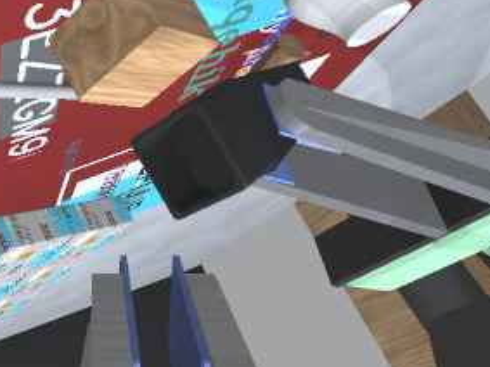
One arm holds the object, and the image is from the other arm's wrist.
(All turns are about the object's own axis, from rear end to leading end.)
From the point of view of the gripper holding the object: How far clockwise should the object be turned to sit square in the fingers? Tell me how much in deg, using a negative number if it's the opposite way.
+9

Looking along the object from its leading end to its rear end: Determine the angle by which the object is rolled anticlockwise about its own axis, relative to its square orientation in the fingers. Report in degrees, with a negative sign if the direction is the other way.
-9

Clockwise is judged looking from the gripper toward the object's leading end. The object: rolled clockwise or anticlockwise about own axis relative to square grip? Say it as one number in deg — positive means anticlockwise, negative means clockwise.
+9
